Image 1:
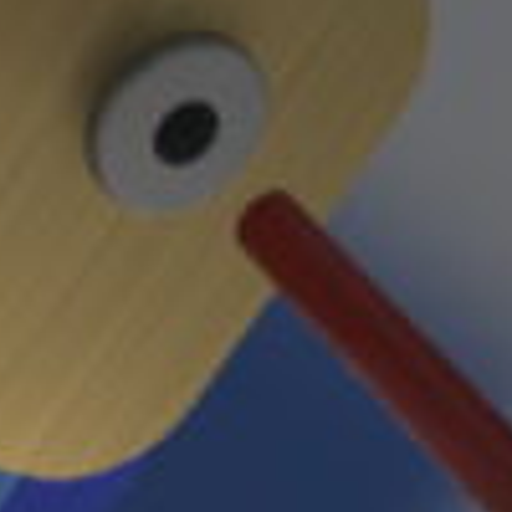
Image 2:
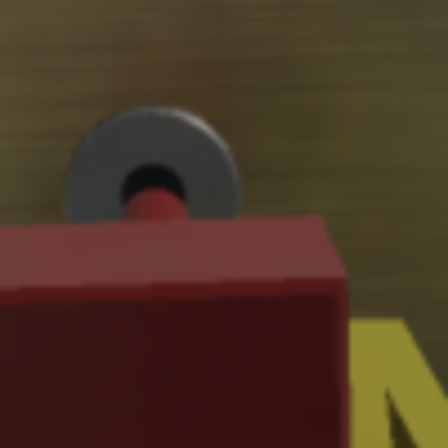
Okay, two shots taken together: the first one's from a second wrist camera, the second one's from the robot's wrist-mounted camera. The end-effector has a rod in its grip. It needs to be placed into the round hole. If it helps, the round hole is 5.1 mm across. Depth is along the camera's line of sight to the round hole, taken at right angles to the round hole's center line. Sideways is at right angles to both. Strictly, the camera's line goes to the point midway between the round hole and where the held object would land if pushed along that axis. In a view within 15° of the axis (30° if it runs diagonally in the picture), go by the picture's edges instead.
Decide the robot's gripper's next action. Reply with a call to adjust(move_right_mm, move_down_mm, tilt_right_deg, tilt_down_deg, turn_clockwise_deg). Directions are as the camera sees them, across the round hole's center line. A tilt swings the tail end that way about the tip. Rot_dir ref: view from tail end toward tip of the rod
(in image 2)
adjust(-0.1, 0.1, 0, 0, 0)
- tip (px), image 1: (266, 222)
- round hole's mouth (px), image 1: (186, 133)
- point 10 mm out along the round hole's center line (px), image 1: (261, 215)
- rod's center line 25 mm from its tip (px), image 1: (488, 458)
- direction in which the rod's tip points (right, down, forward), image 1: [-0.56, -0.65, 0.52]
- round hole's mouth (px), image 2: (152, 196)
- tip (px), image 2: (154, 223)
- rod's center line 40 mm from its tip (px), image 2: (150, 405)
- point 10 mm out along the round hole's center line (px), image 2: (152, 223)
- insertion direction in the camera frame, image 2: [-0.02, -0.07, 1.00]
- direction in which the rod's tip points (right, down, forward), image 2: [-0.01, -0.07, 1.00]
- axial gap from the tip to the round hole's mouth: 10.6 mm
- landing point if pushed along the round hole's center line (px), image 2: (154, 194)
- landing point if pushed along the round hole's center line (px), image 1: (186, 135)
